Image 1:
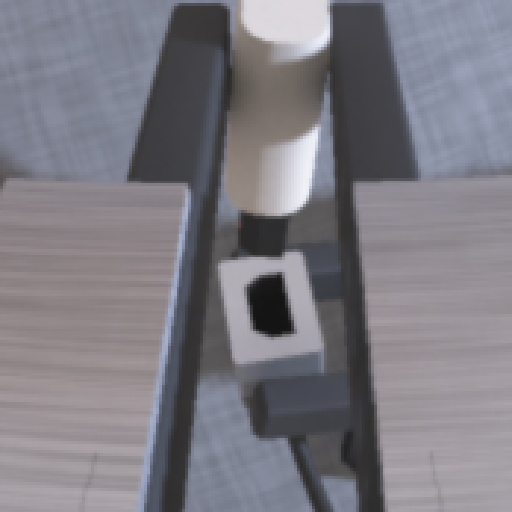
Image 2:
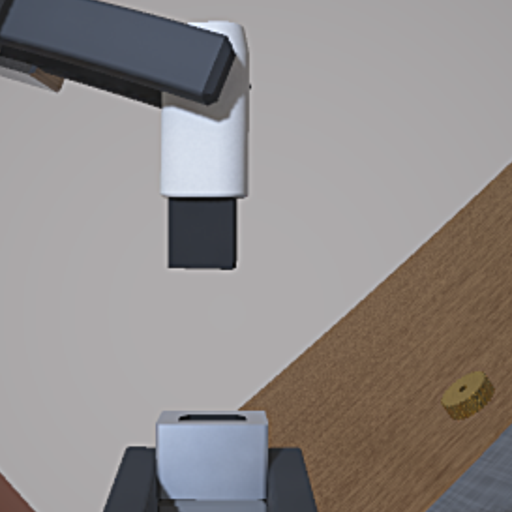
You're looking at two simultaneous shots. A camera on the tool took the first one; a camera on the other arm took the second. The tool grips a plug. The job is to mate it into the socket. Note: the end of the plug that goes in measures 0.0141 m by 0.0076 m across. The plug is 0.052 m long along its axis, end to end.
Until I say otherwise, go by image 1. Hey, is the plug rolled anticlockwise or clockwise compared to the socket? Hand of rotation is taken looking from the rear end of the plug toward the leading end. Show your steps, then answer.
Across its leading end, its midline runs from x=239, y=223 to x=284, y=225
Matched to the socket, that would run from x=239, y=226 to x=283, y=222
So it's rolled about 11° clockwise
Answer: Clockwise
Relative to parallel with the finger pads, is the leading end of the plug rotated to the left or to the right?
Left
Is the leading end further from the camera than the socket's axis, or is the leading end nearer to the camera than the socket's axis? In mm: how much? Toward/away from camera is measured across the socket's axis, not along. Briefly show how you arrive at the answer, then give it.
Image 1: leading end at x=261, y=224, socket at x=269, y=305
Image 2: leading end at x=203, y=267, socket at x=212, y=417
Let g be the gap along the axis, d the offset away from image 1's camera, and s the offset to the right in image 1
s ≈ 0.2 mm
In image 1 it looks 14.1 mm out along the axis: 0.48 g + 0.88 d = 14.1
In image 2 it looks 32.1 mm out along the axis: 0.98 g - 0.02 d - 0.18 s = 32.1
Solving: g = 32.8 mm, d = -1.8 mm
Answer: Nearer, 1.8 mm
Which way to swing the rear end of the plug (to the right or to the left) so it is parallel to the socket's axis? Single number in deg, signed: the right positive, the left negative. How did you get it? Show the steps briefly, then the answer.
Leading end at x=261, y=224
50 mm back along its center line: x=284, y=14
If it were straight, that would be at x=241, y=21
The difference has a component of 43.4 px to the right
At about 7.36 px/mm, that's 43.4 / 7.36 = 5.9 mm
Its rear end leans asin(5.9 / 50) = 7° that way, so its leading end points to the left
Answer: -7
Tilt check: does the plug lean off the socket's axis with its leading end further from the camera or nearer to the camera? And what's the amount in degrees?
Nearer, 1 degree
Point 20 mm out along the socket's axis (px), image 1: x=263, y=253
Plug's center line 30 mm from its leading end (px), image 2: x=205, y=129
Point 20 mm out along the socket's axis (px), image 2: x=212, y=326
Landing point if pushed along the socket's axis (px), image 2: x=204, y=417
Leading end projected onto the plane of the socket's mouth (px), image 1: x=271, y=313
